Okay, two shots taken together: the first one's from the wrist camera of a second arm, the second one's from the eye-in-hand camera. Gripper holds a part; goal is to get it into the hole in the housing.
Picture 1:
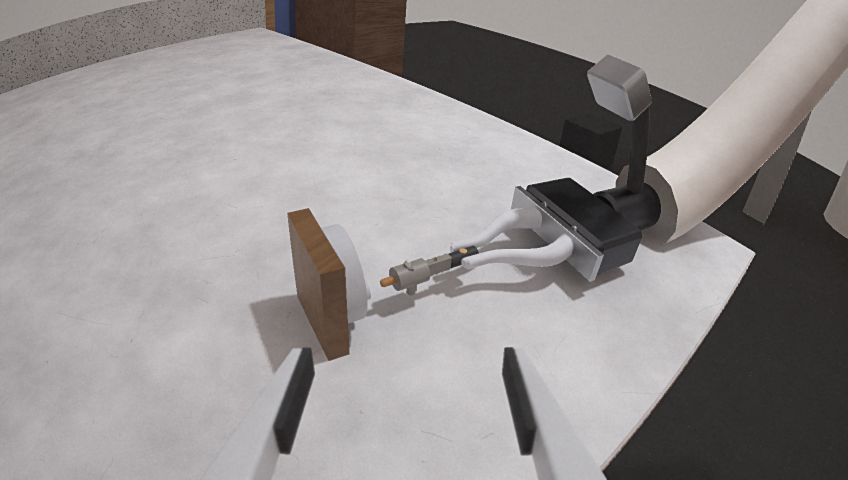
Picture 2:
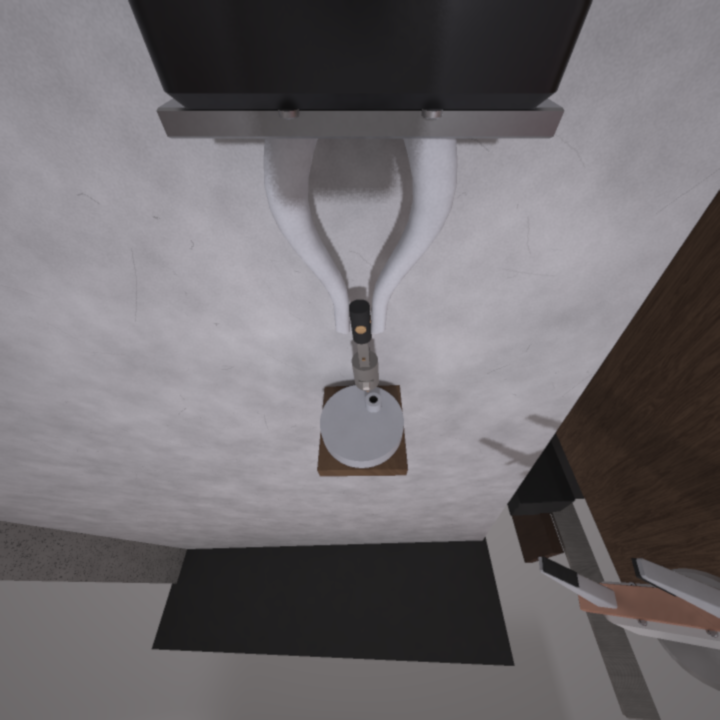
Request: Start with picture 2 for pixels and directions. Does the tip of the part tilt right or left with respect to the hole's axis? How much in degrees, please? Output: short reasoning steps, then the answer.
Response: Tip at (367, 388)
50 mm back along its center line: (362, 335)
If it were straight, that would be at (366, 335)
The difference has a component of 4.2 px left
At about 1.96 px/mm, that's 4.2 / 1.96 = 2.1 mm
Its tail end leans asin(2.1 / 50) = 2° that way, so its tip points right
=> Right, 2°

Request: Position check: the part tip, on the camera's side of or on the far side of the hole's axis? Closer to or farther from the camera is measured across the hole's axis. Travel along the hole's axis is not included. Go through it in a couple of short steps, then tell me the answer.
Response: Picture 2: tip at (367, 388), hole at (373, 399)
Picture 1: tip at (381, 283), hole at (367, 290)
Let g be the gap along the axis, d the offset away from picture 2's camera, and s the offset to the right in picture 2
s ≈ -3.6 mm
In picture 2 it looks 6.8 mm out along the axis: 0.51 g + 0.86 d + 0.02 s = 6.8
In picture 1 it looks 9.2 mm out along the axis: 0.96 g - 0.2 d + 0.21 s = 9.2
Solving: g = 10.7 mm, d = 1.6 mm
=> Far side

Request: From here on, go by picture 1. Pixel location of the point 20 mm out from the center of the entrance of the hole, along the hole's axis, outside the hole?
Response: (397, 281)

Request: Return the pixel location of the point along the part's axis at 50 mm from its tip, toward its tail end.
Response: (450, 260)

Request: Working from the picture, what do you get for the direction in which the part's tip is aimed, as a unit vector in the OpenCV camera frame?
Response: [-0.85, 0.26, -0.46]

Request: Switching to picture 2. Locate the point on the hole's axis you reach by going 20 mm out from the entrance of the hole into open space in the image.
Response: (373, 382)

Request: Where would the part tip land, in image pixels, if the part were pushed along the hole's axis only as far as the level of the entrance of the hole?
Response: (368, 397)

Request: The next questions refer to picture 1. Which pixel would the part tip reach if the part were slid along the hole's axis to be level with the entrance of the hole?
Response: (364, 288)
